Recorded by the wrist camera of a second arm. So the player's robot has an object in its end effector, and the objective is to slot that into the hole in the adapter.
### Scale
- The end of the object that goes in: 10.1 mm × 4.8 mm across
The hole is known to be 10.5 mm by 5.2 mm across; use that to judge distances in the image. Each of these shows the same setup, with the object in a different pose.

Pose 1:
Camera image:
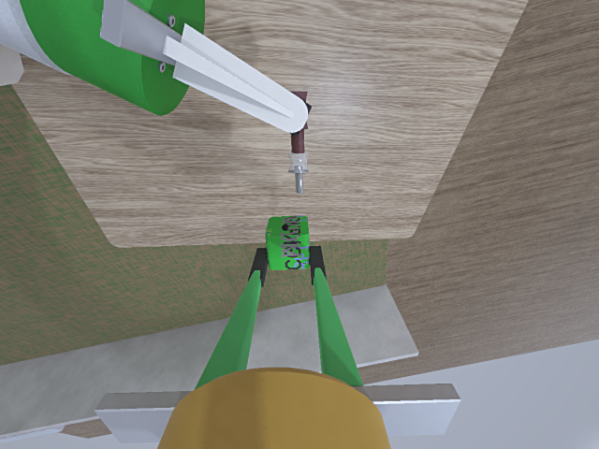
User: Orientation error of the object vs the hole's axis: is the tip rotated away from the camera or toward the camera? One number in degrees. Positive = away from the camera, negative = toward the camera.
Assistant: -3
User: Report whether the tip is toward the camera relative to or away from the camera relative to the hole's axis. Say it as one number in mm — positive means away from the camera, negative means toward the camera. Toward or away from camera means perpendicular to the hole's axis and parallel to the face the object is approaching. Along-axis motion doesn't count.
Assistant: -1.7
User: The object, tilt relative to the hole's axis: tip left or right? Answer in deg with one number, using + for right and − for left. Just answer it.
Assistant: 0
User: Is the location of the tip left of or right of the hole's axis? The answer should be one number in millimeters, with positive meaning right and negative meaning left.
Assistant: 12.0
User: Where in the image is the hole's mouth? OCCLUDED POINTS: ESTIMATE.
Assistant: (285, 227)
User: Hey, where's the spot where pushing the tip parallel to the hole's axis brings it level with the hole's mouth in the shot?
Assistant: (300, 227)
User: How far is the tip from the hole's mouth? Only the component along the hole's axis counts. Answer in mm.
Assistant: 28.4 mm

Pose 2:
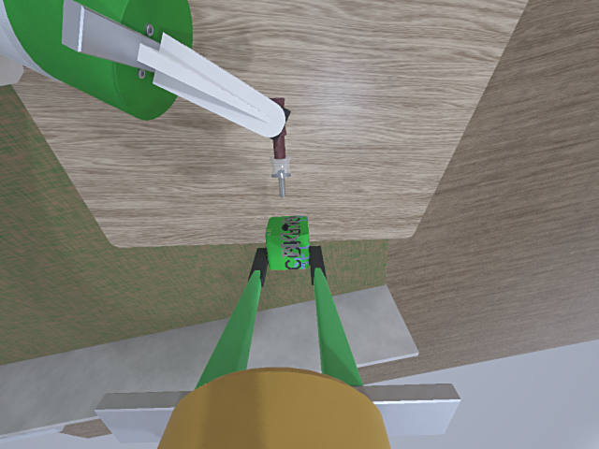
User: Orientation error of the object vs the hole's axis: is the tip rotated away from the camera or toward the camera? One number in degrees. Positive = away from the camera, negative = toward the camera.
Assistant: 0
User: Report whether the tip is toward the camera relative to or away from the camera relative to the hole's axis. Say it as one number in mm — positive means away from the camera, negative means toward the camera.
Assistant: 0.0
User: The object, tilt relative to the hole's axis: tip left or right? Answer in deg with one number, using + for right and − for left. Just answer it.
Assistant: 0
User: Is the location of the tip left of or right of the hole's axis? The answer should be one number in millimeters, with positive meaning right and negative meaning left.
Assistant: 0.0
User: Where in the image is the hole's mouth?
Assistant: (285, 227)
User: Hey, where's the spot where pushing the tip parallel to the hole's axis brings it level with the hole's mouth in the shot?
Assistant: (285, 227)
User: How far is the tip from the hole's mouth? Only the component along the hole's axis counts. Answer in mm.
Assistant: 25.6 mm

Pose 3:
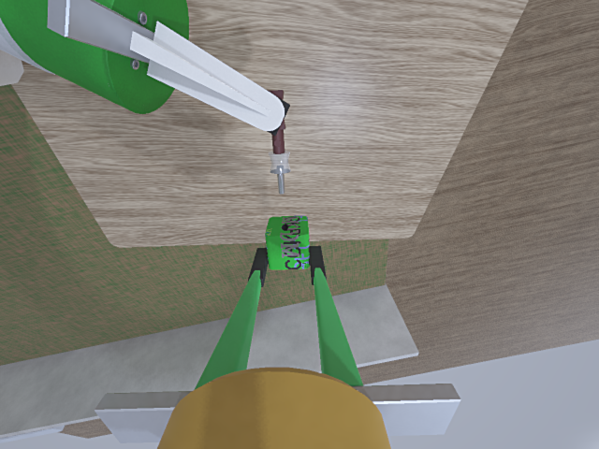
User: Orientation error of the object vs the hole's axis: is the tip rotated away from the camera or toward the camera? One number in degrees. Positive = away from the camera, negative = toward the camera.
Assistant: 0
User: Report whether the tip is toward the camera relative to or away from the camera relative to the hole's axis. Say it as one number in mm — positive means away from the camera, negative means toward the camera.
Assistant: -2.9
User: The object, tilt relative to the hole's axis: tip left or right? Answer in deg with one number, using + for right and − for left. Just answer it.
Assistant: 0
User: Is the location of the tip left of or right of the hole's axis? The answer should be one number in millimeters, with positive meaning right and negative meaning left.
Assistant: -0.5
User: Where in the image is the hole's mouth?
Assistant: (285, 227)
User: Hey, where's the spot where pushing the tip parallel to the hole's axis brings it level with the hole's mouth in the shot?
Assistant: (284, 228)
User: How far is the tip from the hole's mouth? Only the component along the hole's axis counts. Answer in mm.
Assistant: 29.3 mm

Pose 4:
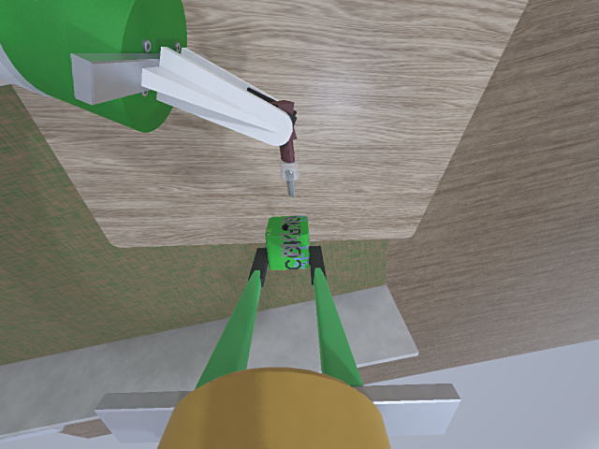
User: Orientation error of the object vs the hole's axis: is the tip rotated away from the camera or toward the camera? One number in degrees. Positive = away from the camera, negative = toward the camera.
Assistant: 10
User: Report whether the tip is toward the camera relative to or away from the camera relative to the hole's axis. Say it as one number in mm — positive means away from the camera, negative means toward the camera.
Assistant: 5.1
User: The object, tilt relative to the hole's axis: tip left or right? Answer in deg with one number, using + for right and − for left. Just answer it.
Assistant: 3
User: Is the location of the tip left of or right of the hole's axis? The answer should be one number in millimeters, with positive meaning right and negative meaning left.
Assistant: 6.5
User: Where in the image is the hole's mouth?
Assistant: (285, 227)
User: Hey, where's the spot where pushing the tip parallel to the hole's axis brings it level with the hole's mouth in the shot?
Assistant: (293, 223)
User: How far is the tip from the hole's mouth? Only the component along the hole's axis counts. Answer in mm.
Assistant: 24.4 mm

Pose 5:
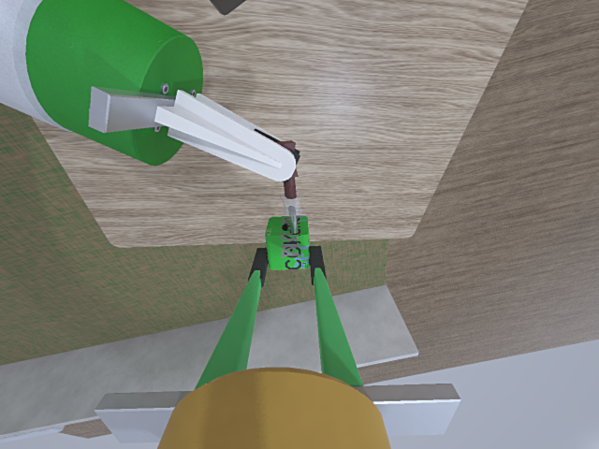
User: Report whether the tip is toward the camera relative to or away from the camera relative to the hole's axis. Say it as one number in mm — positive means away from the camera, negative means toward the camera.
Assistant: -8.7
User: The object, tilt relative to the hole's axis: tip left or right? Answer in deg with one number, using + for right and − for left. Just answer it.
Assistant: 2
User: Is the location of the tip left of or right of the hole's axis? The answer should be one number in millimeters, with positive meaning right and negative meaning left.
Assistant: 6.6
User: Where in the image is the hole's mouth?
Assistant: (285, 227)
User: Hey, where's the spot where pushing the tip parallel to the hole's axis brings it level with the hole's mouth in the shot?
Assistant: (294, 231)
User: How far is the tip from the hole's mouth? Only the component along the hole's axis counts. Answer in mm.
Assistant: 1.4 mm

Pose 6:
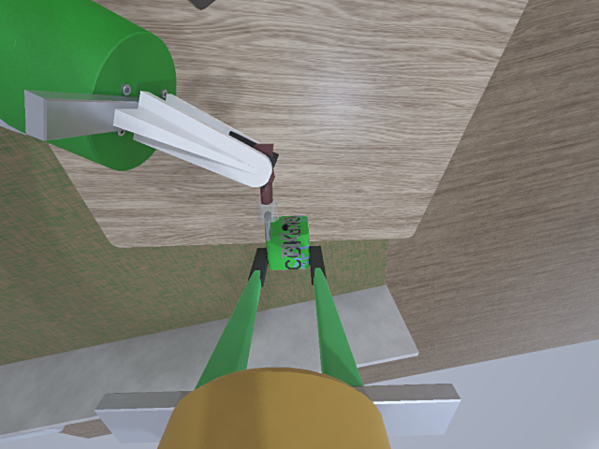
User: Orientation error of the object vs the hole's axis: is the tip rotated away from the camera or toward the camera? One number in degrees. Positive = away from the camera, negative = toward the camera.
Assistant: -1
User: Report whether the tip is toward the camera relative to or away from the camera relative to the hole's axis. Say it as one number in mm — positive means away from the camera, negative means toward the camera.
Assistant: -16.7
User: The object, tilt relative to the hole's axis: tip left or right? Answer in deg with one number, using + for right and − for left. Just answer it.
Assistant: -3
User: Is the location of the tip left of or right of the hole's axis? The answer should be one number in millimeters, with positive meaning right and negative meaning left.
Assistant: -12.4
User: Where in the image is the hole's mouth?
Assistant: (285, 227)
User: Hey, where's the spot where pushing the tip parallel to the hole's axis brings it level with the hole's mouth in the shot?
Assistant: (269, 239)
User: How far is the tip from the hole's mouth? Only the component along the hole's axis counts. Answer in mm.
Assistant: 1.4 mm

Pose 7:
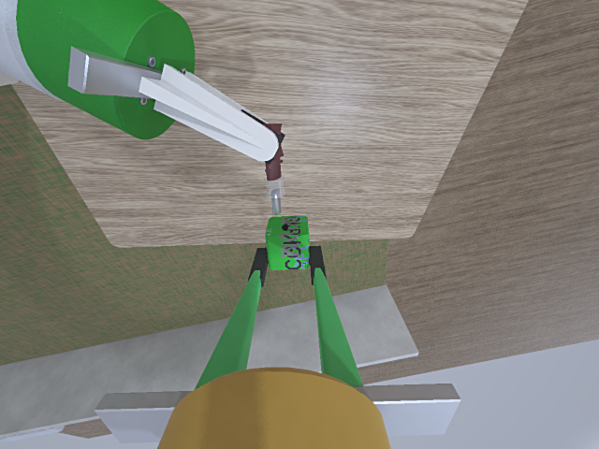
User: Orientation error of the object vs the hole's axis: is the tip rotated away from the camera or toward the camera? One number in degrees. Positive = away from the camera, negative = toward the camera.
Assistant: 1
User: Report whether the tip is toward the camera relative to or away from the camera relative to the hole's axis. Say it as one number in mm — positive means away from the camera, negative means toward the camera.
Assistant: 1.5
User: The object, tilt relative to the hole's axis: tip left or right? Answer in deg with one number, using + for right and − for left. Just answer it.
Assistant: 0
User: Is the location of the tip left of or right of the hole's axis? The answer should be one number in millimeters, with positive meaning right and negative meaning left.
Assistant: -5.1
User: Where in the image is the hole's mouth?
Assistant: (285, 227)
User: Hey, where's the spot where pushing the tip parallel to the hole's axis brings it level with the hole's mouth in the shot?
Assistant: (278, 226)
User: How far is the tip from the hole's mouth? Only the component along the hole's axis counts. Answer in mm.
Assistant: 11.6 mm
